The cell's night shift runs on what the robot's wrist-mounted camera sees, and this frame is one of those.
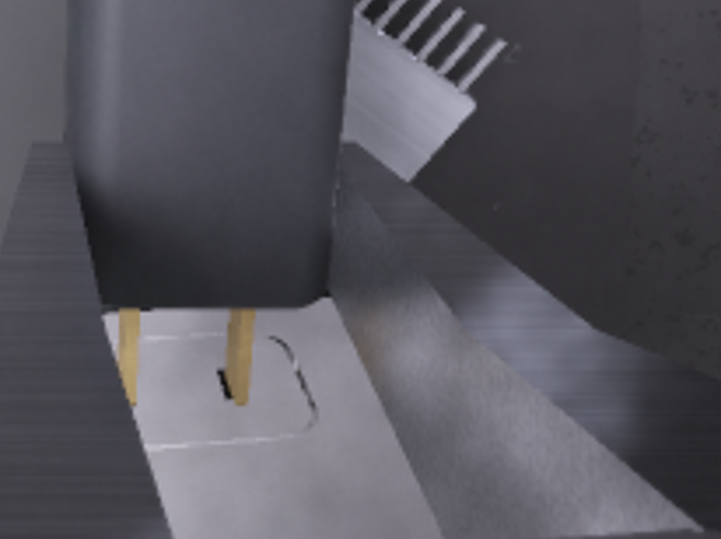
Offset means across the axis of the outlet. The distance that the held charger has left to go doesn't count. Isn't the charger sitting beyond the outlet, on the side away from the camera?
No
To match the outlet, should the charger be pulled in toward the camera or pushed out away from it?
Pushed out
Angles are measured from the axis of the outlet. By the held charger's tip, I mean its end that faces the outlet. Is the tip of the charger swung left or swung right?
It's swung left.
